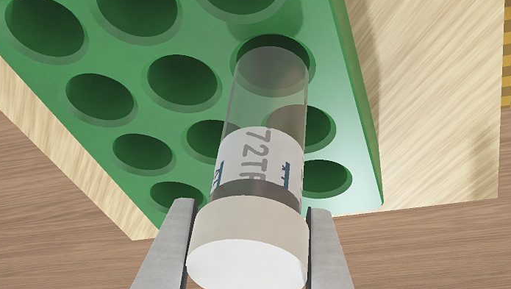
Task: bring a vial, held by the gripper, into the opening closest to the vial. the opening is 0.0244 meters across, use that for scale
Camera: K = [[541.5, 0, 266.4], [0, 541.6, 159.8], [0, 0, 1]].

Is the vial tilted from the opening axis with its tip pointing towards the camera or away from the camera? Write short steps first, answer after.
Tip at (271, 74)
50 mm back along its center line: (255, 202)
If it were straight, that would be at (262, 210)
The difference has a component of 7.0 px towards the camera
At about 2.11 px/mm, that's 7.0 / 2.11 = 3.3 mm
Its back end leans asin(3.3 / 50) = 4° that way, so its tip points away from the camera
=> away

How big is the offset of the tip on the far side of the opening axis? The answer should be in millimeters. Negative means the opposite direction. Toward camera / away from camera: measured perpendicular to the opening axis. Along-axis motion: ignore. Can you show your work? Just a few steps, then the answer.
Tip at (271, 74), opening at (272, 67)
Gap along the axis ≈ 7.8 mm
Pushed straight in, it lands at (272, 57)
Its miss has a component of 9.7 px towards the camera
Scale that way ≈ 2.31 px/mm
Offset = 9.7 / 2.31 = 4.2 mm
=> -4.2
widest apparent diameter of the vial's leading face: 67 px
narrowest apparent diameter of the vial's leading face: 52 px
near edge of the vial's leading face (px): (273, 47)
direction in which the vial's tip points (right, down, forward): [0.09, -0.75, 0.66]
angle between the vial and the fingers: 3 degrees
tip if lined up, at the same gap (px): (271, 84)
